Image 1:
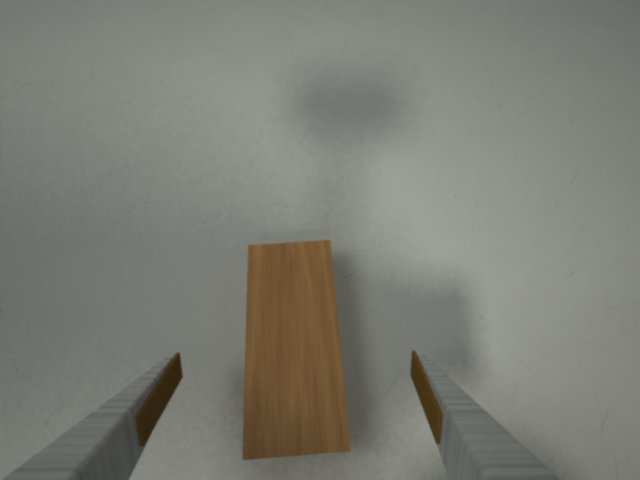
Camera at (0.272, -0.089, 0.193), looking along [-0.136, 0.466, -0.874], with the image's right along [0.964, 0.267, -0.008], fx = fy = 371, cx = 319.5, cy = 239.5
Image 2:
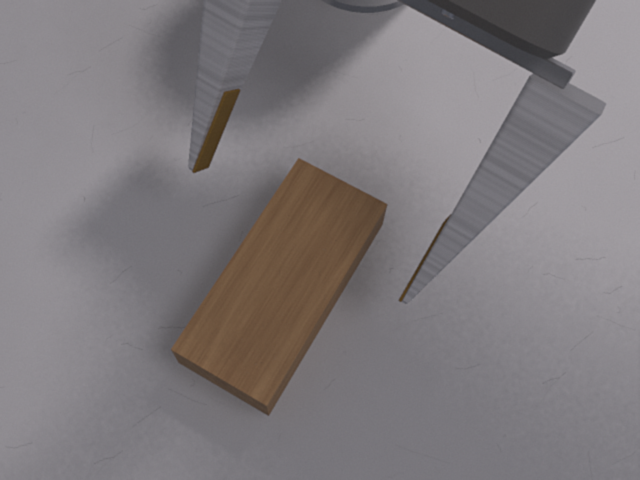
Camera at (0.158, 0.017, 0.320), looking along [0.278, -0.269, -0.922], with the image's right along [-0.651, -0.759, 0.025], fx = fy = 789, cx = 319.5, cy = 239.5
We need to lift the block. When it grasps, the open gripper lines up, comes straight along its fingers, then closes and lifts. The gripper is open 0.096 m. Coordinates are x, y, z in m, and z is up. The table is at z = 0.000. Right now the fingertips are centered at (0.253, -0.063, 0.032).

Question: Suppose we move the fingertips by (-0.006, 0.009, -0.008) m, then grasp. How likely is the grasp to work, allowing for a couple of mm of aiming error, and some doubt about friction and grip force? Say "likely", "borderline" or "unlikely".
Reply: borderline
